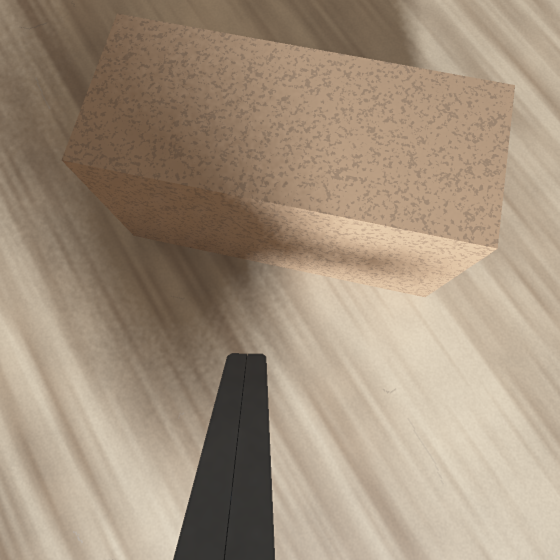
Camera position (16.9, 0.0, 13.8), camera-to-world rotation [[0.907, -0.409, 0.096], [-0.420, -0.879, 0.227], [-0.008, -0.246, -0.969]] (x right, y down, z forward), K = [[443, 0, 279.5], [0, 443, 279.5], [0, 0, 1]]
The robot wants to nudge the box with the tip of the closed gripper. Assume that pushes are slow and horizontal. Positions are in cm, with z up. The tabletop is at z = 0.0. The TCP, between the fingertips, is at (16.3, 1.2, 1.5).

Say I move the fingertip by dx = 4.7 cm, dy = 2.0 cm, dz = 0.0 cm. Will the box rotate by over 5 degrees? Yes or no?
Yes

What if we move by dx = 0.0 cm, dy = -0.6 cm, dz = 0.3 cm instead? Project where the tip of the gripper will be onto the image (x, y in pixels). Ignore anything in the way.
(255, 379)

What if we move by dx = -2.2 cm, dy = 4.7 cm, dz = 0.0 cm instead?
(113, 243)

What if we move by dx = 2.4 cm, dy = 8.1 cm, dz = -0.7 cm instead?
(215, 108)

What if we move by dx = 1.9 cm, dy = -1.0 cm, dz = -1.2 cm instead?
(321, 366)

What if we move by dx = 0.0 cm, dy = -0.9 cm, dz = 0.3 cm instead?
(260, 389)
